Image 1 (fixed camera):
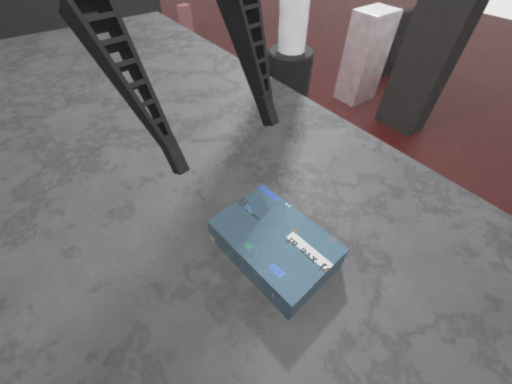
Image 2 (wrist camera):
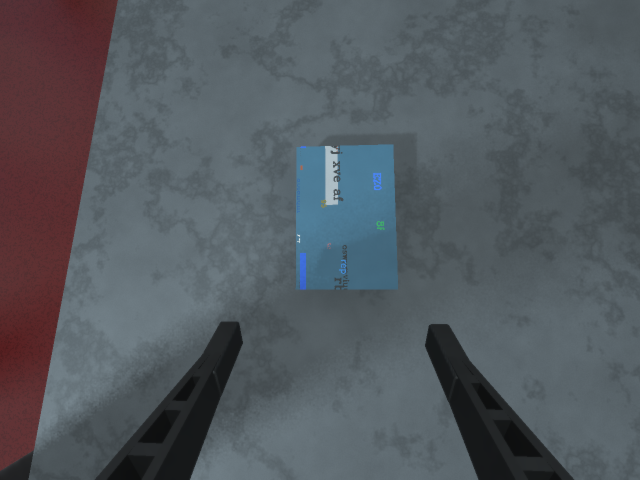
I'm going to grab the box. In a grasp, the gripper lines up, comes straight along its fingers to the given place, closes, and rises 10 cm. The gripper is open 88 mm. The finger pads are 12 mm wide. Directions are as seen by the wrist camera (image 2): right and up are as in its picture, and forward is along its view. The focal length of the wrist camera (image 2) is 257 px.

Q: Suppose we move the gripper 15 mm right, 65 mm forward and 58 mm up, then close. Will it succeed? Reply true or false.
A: true

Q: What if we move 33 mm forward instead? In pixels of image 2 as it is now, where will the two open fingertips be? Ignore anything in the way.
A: (258, 313) and (403, 314)

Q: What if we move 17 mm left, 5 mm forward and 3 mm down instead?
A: (211, 334) and (387, 336)
